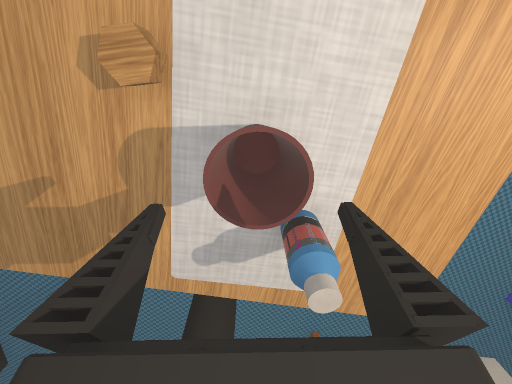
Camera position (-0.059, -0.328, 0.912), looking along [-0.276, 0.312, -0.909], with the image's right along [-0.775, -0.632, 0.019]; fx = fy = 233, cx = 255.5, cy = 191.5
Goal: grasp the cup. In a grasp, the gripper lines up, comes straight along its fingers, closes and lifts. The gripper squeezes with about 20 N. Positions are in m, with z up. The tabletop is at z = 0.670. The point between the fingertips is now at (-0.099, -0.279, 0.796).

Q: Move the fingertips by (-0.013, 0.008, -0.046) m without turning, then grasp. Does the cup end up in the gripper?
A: Yes.
